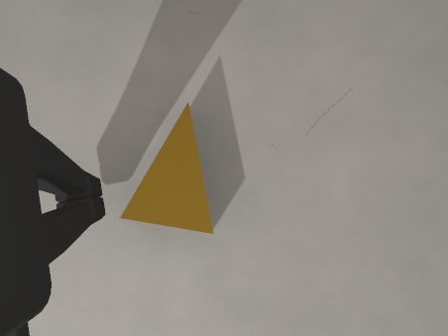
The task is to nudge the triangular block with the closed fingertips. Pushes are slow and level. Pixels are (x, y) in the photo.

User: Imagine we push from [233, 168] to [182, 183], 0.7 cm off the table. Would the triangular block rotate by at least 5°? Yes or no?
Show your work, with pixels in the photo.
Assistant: In the photo, it goes mostly left.
The center of mass is at [175, 184].
The push's line passes through the center of mass.
Pushing left, through the center of mass, slides it with almost no turn.
Answer: No
